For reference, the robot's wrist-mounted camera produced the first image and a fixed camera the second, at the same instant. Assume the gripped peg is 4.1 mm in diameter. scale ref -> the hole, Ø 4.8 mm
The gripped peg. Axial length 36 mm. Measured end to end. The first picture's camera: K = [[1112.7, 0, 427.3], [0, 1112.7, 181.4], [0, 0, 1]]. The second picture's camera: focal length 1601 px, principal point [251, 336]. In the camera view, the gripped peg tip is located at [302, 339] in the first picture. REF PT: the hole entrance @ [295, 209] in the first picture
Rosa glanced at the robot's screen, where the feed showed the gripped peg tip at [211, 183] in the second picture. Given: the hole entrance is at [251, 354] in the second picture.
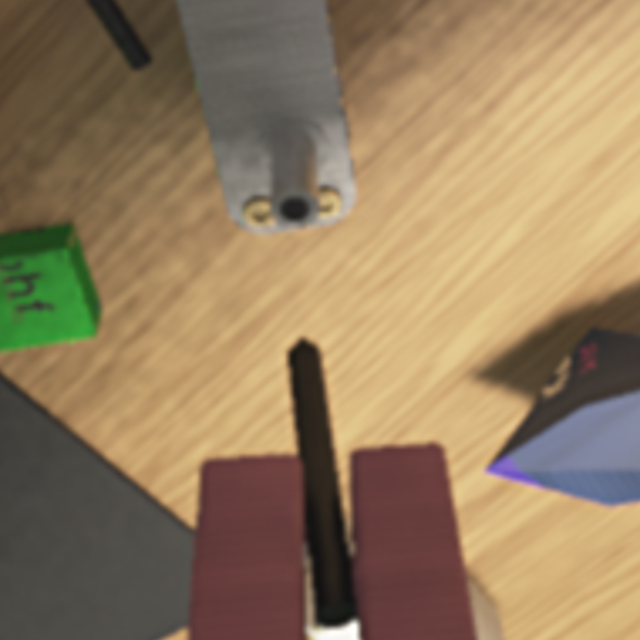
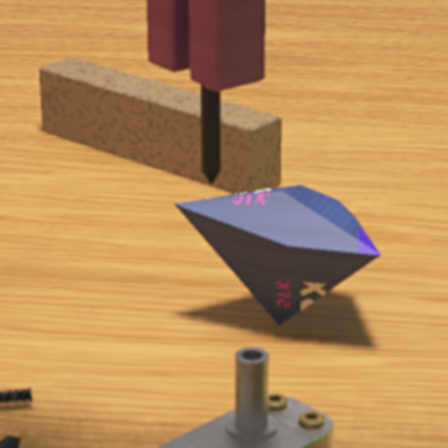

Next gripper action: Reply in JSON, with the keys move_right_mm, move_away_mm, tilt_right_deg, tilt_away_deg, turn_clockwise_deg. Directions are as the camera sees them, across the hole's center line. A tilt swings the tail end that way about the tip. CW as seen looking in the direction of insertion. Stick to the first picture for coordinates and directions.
{"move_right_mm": -0.5, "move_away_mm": 10.2, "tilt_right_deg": -4, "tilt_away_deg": -2, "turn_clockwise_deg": 0}
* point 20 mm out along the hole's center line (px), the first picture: [297, 291]
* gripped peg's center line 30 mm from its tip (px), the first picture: [329, 558]
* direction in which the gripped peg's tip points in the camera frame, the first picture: [-0.18, -0.57, 0.80]
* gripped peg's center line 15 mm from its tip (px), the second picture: [210, 109]
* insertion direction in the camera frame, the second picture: [-0.01, 0.89, 0.46]
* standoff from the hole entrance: 42 mm
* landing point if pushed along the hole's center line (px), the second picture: [212, 367]
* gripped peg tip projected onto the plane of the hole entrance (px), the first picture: [296, 152]

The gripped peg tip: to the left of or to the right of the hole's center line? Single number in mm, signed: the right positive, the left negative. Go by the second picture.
-8

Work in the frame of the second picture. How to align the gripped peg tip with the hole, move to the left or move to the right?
right

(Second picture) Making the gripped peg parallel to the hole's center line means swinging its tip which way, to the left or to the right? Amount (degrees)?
0°
